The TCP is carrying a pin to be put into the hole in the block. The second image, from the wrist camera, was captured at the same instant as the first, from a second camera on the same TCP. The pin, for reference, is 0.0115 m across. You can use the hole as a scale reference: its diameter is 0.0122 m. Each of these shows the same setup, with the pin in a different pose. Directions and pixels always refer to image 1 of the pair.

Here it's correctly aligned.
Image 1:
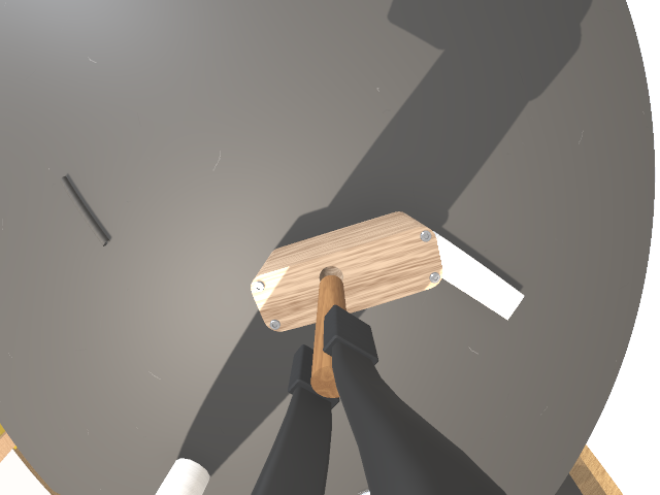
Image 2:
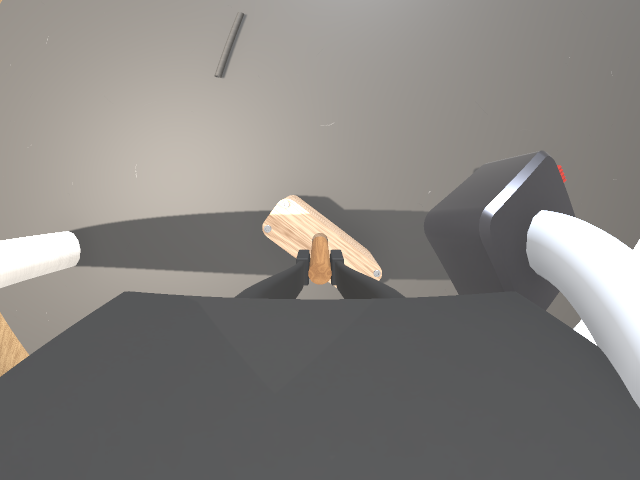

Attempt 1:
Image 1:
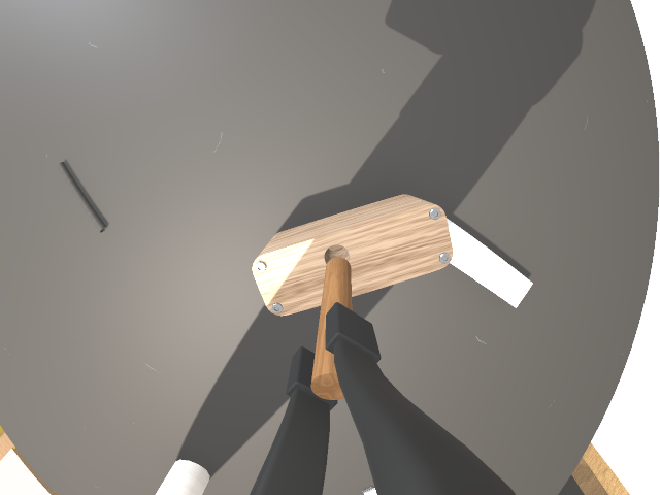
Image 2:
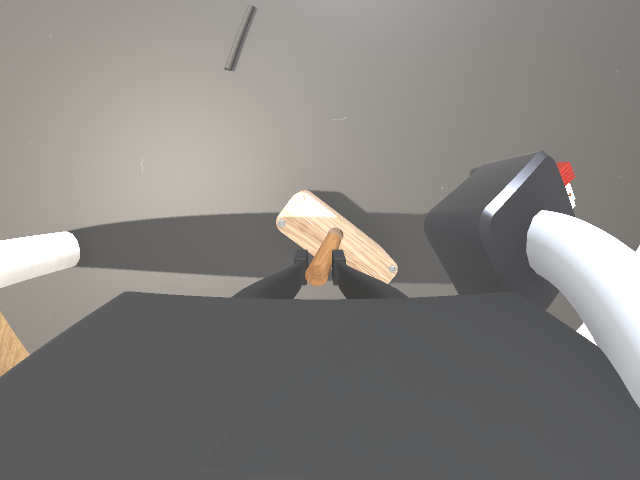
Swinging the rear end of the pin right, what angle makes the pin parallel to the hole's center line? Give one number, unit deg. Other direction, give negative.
3.4
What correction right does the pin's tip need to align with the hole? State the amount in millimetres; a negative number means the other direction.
-0.3
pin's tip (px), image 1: [338, 268]
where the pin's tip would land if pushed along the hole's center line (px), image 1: [337, 262]
